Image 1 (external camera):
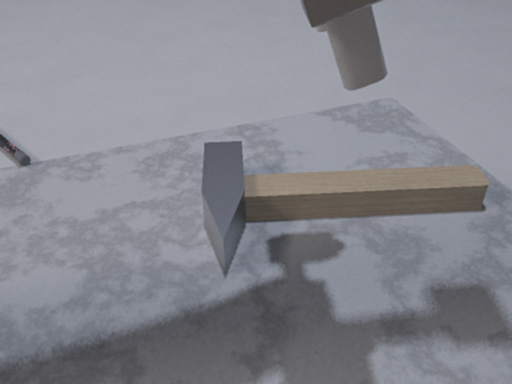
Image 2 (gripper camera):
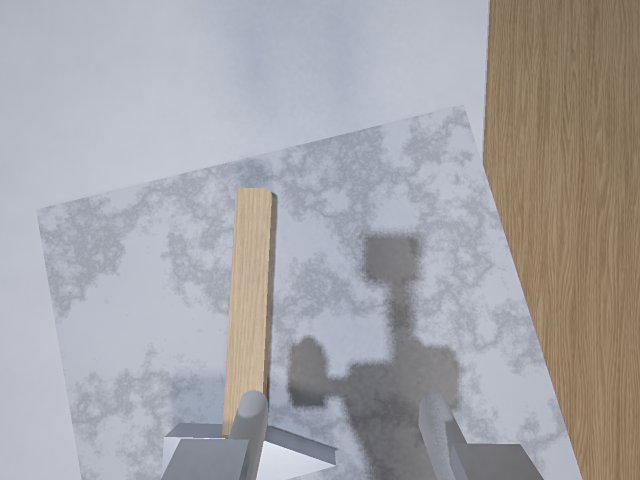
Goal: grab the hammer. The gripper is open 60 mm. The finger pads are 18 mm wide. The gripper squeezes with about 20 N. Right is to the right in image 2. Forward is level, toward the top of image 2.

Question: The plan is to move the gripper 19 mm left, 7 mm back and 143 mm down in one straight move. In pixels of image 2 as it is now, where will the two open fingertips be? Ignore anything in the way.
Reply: (266, 365) and (347, 366)

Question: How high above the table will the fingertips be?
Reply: -2 mm

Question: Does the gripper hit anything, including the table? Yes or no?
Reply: Yes

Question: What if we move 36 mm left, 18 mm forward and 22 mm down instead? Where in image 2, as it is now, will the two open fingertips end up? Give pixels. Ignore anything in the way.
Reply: (195, 355) and (326, 357)
